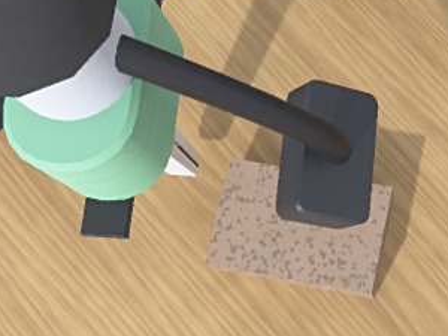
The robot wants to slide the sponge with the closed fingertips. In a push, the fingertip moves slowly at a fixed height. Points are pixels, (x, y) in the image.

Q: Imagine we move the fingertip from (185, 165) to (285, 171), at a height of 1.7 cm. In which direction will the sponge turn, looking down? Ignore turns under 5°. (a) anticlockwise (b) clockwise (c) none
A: b

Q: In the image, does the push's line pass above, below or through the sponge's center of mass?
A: Above it

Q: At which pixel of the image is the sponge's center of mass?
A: (302, 228)
